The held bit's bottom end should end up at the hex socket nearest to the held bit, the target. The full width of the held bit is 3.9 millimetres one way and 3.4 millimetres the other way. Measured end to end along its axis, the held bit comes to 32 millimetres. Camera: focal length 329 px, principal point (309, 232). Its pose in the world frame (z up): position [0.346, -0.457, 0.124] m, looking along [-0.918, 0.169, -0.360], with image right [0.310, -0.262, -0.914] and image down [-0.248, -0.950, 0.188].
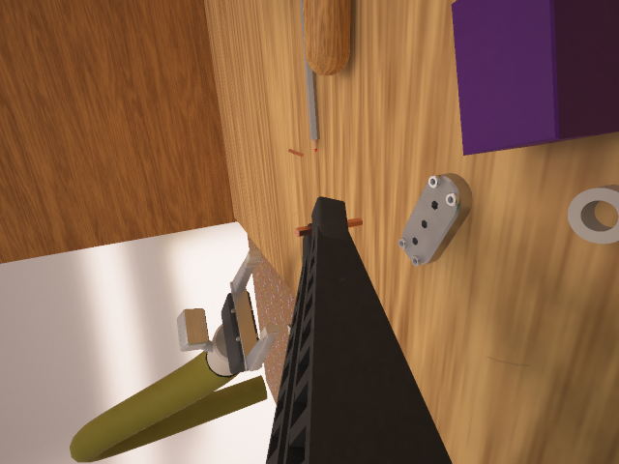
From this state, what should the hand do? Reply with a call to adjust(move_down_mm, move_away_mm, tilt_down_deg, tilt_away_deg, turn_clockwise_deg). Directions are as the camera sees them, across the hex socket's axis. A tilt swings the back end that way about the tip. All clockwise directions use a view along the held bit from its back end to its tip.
adjust(-0.7, 0.1, 2, 9, -1)
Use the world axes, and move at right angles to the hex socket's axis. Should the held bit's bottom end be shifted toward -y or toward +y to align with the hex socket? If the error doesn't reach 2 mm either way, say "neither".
neither
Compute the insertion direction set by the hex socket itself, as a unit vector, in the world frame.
[0.00, 0.00, -1.00]
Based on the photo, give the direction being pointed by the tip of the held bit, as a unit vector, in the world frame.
[-0.15, 0.00, -0.99]
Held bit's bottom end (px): (360, 221)
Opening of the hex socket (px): (434, 205)
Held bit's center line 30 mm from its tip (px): (301, 231)
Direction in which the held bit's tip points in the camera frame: [0.86, -0.14, 0.50]
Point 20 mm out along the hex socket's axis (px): (401, 212)
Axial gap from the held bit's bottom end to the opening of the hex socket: 42.4 mm
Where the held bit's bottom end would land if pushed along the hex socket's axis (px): (435, 206)
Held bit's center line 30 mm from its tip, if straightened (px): (297, 234)
